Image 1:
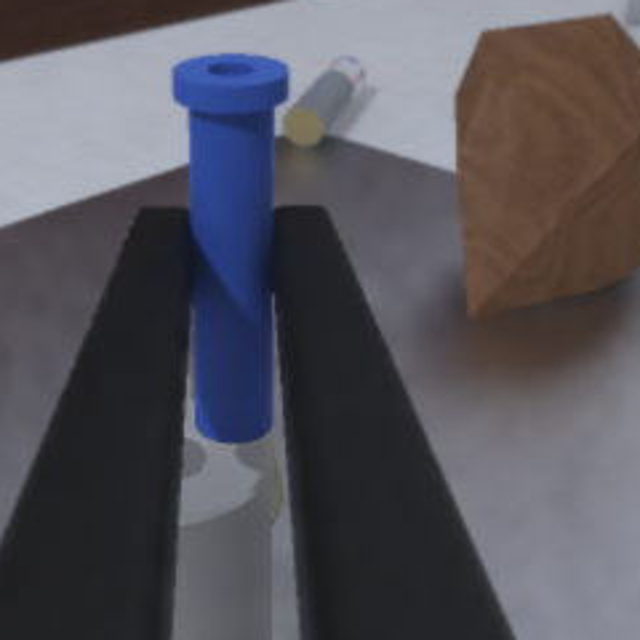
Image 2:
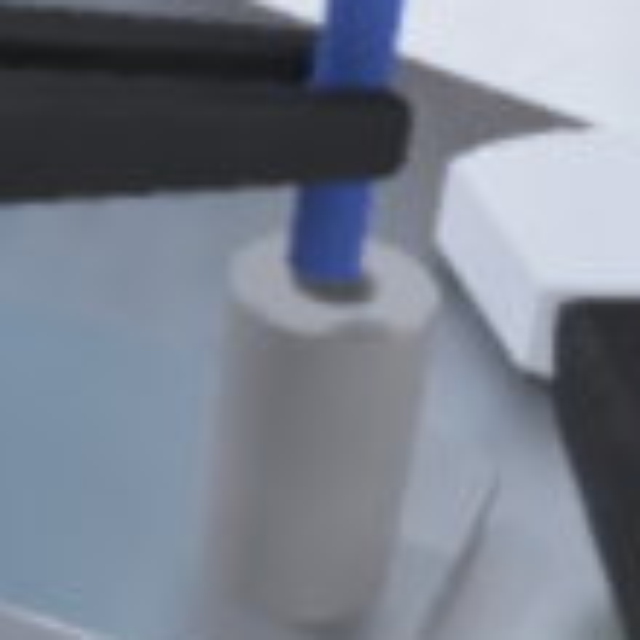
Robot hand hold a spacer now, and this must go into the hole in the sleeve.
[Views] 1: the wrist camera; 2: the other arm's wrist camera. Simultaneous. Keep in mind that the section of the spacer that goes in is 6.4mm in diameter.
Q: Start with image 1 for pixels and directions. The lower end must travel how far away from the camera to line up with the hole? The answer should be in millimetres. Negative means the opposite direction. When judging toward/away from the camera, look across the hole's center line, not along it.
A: 3.9
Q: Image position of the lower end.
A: [234, 422]
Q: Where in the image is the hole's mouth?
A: [161, 454]
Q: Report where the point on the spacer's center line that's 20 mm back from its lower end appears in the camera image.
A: [231, 197]
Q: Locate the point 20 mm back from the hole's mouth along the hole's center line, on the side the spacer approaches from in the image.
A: [154, 244]
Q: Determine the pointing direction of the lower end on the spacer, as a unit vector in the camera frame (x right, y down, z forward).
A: [0.01, 0.93, 0.36]
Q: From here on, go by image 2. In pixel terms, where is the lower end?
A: [323, 264]
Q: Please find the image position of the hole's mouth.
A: [335, 281]
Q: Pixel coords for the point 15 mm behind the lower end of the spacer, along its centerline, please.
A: [348, 107]
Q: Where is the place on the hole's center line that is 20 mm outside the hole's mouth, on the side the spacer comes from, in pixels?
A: [368, 79]
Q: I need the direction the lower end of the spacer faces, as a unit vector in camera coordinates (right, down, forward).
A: [-0.10, 0.87, 0.49]
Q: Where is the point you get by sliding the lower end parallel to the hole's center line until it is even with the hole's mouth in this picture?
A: [314, 318]
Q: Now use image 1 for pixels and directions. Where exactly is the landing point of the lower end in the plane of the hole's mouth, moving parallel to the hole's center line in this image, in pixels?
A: [234, 478]
